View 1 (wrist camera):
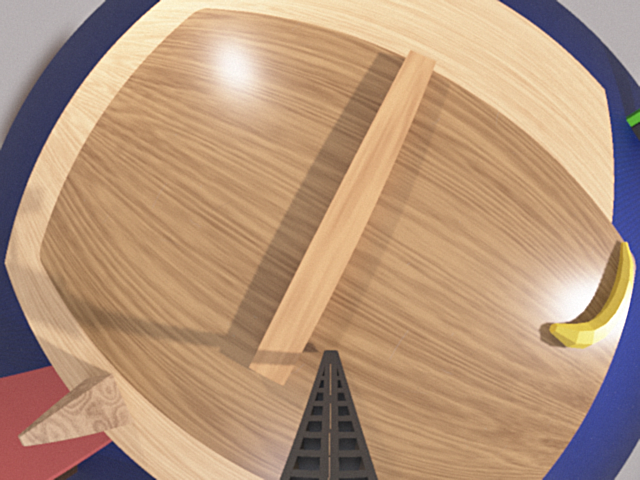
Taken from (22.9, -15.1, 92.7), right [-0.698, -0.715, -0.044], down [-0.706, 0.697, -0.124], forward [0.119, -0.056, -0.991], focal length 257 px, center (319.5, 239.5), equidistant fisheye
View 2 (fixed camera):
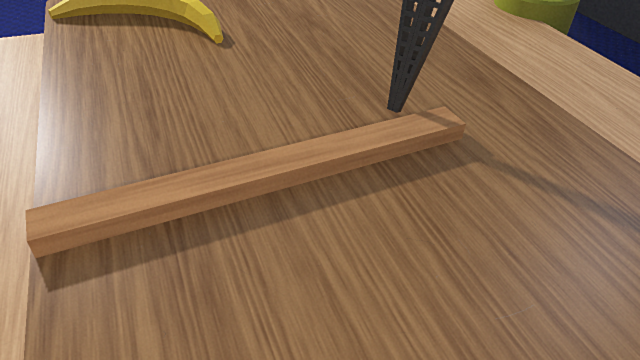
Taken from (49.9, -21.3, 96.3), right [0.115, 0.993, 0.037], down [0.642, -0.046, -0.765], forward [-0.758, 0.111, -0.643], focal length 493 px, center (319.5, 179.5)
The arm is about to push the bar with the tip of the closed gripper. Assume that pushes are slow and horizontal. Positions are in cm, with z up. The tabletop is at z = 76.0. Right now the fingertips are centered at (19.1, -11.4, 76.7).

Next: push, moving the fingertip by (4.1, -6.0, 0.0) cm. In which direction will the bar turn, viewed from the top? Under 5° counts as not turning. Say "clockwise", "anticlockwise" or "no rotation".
no rotation
